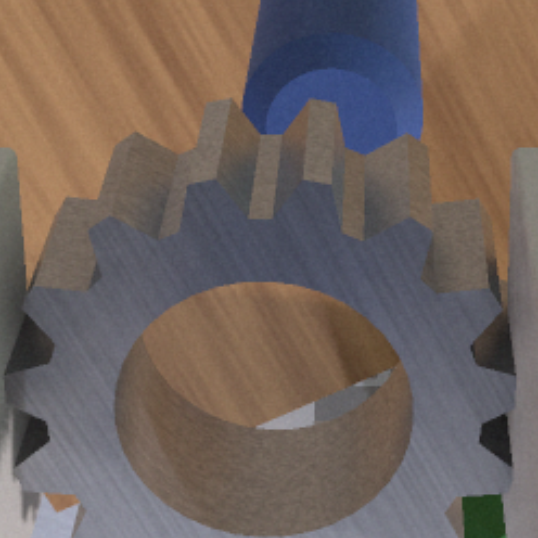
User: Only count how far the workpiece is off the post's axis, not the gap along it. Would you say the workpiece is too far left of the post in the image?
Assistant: Yes
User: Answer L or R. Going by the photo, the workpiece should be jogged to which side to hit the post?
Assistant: R
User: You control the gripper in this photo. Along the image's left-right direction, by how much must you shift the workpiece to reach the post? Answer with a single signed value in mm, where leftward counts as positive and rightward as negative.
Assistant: -2.7 mm
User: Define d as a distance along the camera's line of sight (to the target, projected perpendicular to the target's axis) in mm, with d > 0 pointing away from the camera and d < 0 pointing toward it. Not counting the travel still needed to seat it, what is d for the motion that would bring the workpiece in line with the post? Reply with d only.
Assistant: 0.8
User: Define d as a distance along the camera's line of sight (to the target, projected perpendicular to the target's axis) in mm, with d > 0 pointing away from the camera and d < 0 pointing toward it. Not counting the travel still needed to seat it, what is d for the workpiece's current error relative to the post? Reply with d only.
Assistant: -0.8
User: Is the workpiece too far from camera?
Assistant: No
